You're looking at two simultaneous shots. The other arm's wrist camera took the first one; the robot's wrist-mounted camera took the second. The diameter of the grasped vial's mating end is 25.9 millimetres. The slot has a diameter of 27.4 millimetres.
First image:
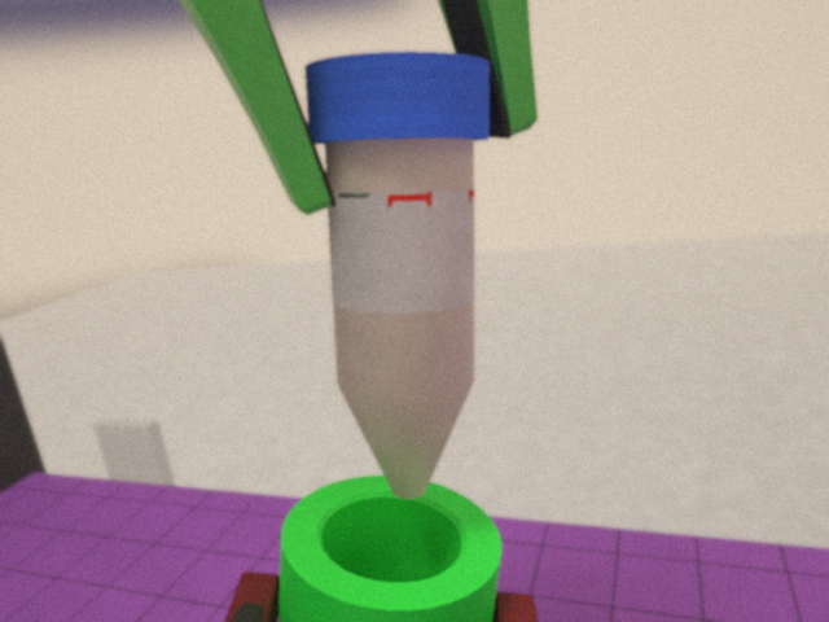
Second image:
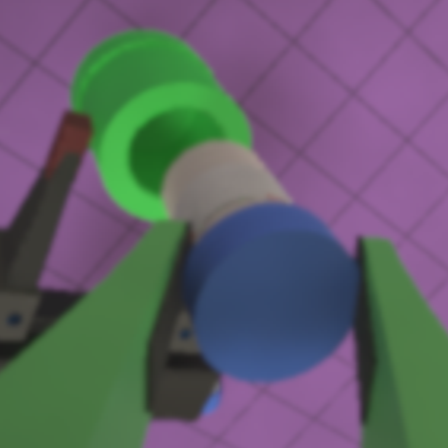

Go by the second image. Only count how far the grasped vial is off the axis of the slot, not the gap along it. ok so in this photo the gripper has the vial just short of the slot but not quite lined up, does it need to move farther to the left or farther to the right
farther to the left

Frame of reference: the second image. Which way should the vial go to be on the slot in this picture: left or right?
left

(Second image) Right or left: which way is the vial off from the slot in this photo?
It's off to the right.

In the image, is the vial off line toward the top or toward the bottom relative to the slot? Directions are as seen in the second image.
Toward the top

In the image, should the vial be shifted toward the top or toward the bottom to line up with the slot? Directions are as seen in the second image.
Toward the bottom

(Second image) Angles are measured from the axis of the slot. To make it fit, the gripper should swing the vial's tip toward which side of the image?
Left

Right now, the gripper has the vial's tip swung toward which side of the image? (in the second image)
Right

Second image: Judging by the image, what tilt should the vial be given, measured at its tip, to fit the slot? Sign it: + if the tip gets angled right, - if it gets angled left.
-4°

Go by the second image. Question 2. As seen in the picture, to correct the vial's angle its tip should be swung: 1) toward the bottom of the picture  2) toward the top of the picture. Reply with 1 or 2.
2

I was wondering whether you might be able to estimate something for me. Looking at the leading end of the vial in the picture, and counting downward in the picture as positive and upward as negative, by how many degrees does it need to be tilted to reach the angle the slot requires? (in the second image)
-5°

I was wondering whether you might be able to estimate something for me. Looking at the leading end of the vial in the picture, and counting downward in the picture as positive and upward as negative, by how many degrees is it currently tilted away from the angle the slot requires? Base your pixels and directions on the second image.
+5°
